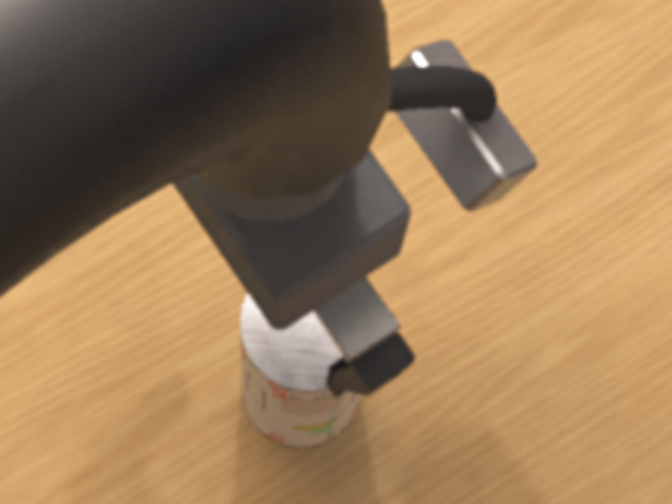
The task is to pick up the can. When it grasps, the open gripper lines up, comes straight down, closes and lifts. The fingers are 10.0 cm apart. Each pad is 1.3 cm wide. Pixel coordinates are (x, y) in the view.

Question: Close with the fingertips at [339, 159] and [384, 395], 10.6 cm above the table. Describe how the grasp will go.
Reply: A finger catches its edge, and pushes it aside.
